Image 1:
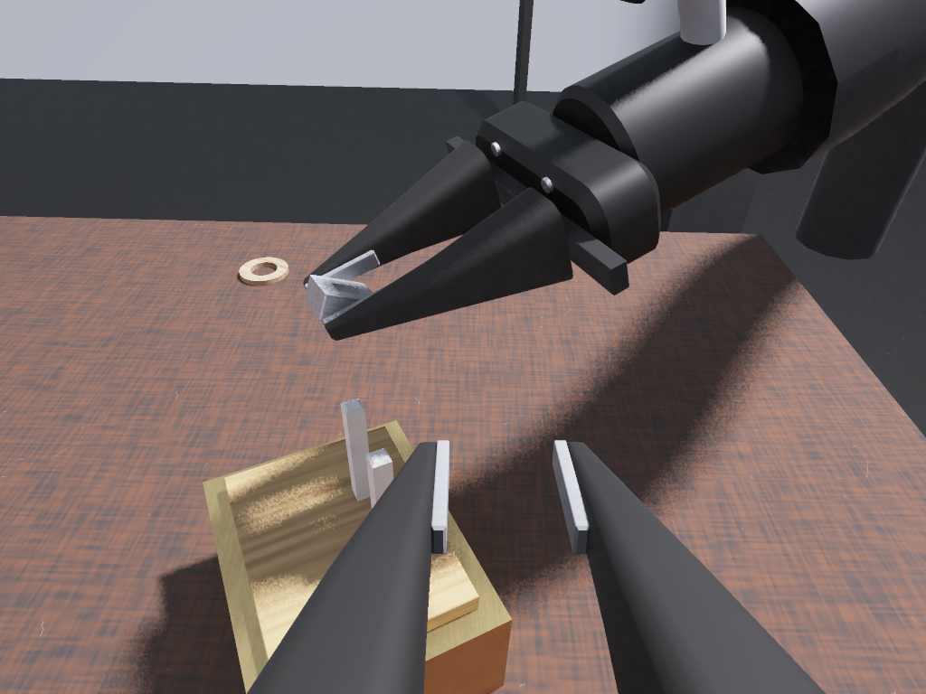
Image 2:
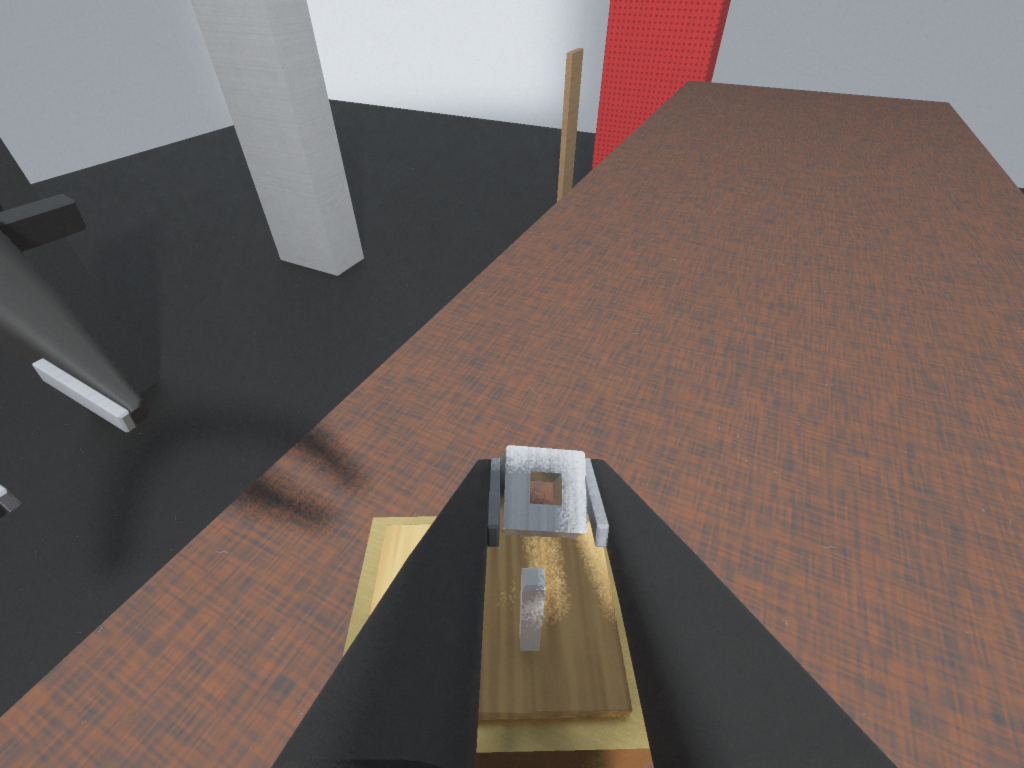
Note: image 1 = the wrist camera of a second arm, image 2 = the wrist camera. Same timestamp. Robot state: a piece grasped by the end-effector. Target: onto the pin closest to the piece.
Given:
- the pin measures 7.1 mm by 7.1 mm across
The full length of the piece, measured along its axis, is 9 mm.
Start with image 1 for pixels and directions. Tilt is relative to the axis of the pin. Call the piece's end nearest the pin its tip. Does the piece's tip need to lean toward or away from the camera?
It needs to lean away from the camera.
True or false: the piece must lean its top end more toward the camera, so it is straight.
True
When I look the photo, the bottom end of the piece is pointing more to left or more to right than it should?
left
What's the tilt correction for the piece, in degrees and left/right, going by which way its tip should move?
19.8° right
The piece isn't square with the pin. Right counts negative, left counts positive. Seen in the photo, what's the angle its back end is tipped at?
-19.8°
